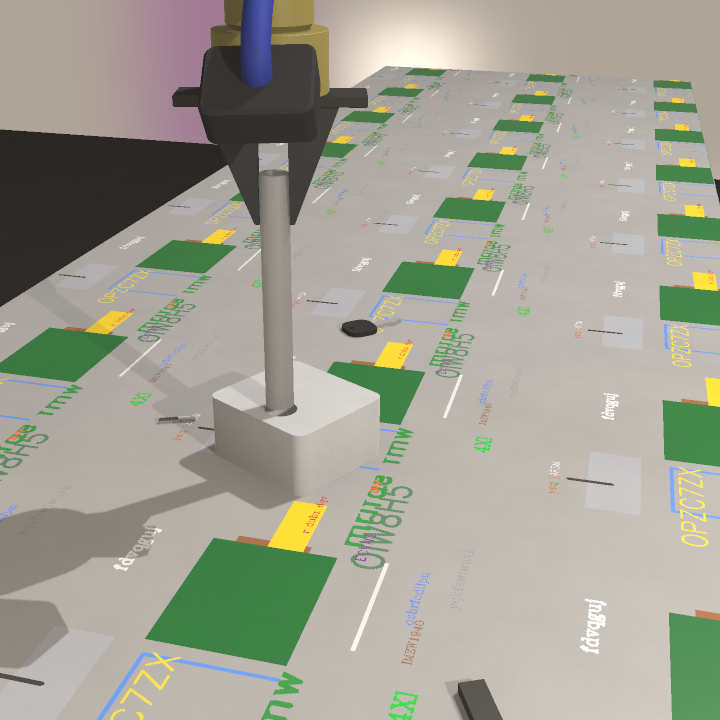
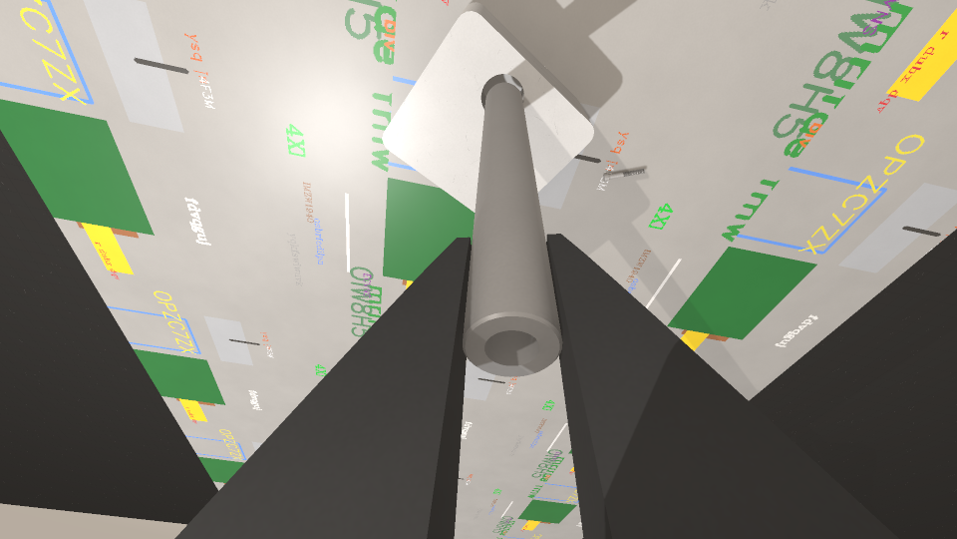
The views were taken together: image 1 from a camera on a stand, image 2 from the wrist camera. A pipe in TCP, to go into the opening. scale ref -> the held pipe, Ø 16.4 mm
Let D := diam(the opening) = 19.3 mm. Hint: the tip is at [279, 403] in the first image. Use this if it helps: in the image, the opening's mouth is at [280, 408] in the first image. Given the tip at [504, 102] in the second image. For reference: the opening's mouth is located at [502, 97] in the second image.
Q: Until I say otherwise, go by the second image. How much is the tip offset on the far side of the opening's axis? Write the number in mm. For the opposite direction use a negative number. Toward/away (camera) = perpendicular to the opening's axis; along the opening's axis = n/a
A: 1

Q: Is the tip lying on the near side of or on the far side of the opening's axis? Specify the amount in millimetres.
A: 1 mm to the far side

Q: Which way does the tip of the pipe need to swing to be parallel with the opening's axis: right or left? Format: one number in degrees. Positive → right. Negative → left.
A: 0

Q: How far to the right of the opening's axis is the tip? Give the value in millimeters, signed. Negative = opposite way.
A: 1

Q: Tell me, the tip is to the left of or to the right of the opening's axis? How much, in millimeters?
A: 1 mm right
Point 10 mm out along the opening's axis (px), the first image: [280, 393]
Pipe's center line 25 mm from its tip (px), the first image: [278, 365]
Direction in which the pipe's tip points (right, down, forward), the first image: [-0.01, 0.91, 0.42]
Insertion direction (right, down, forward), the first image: [-0.01, 0.91, 0.42]
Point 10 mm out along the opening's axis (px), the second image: [502, 104]
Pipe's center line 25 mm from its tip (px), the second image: [504, 121]
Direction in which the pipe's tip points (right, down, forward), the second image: [0.04, -0.63, 0.77]
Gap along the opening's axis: 3 mm
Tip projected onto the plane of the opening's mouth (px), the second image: [503, 100]
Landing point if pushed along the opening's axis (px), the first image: [280, 407]
